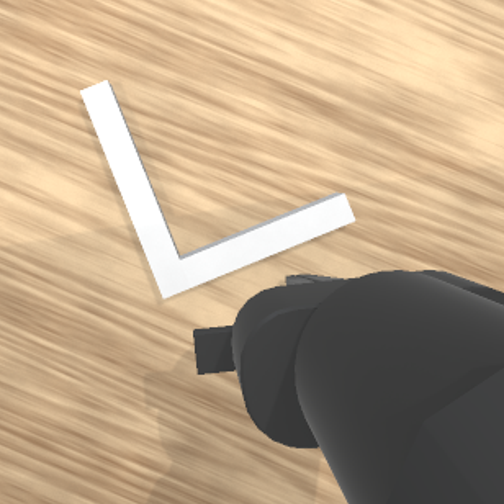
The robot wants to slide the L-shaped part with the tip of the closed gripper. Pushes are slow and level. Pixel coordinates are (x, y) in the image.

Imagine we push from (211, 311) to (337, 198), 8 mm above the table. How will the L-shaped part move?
It slides, and turns counterclockwise by about 10° (seen from above).
